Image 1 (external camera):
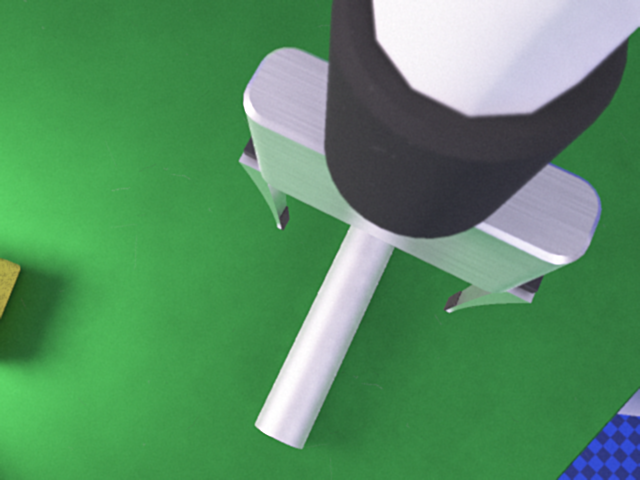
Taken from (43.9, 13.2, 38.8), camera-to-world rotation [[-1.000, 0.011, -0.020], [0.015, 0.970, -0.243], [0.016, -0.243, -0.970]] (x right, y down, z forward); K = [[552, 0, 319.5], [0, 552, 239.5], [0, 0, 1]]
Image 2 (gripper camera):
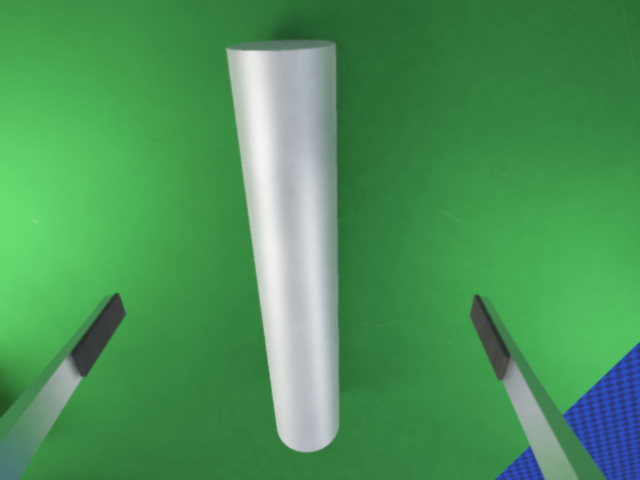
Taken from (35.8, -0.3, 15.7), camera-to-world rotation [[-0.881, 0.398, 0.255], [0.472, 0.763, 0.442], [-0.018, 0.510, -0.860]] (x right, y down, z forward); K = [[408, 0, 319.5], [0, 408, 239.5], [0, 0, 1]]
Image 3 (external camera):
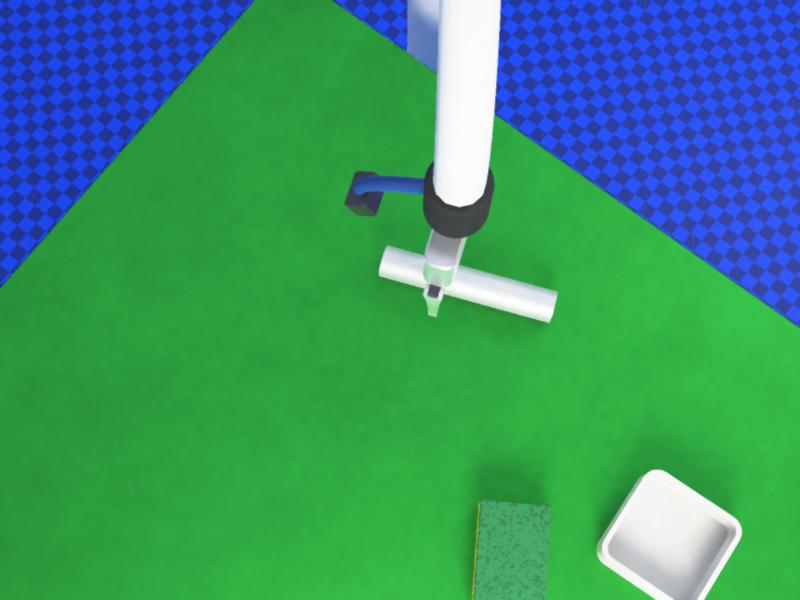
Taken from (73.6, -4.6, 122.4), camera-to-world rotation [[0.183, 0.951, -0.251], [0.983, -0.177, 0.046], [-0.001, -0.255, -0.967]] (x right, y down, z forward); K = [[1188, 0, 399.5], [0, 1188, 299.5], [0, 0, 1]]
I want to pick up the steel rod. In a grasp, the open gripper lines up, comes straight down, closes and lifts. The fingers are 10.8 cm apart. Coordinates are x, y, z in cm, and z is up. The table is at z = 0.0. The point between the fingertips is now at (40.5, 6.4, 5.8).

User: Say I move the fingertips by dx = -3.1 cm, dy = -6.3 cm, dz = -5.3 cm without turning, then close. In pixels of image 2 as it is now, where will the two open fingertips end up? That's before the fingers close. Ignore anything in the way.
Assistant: (132, 39) and (454, 36)

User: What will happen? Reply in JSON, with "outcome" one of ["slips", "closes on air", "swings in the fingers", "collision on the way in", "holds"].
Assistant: {"outcome": "swings in the fingers"}
